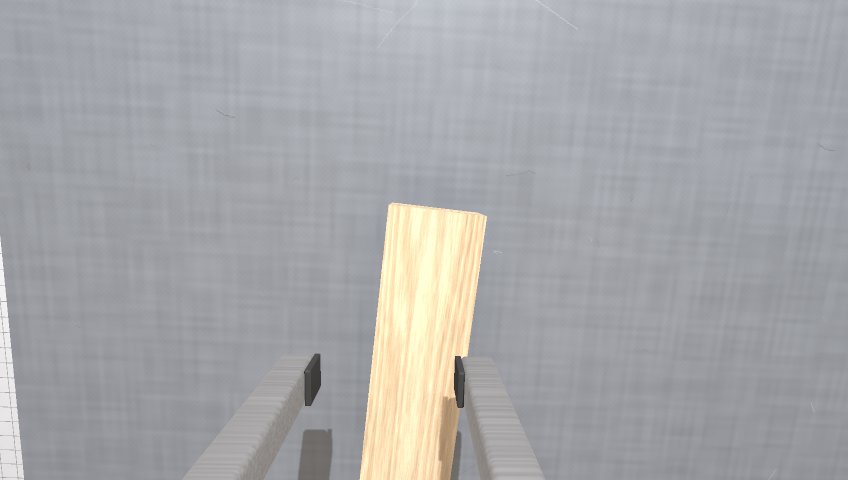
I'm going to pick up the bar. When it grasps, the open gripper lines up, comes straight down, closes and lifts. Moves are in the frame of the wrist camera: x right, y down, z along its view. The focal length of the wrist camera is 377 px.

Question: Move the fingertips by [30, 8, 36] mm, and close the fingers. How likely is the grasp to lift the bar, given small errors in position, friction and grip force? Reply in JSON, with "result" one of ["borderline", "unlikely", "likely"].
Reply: {"result": "unlikely"}

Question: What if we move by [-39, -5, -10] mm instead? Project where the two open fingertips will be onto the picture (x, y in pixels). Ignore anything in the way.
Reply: [206, 365] and [350, 367]

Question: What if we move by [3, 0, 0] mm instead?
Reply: [329, 369] and [462, 371]

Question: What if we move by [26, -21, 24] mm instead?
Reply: [392, 306] and [506, 308]
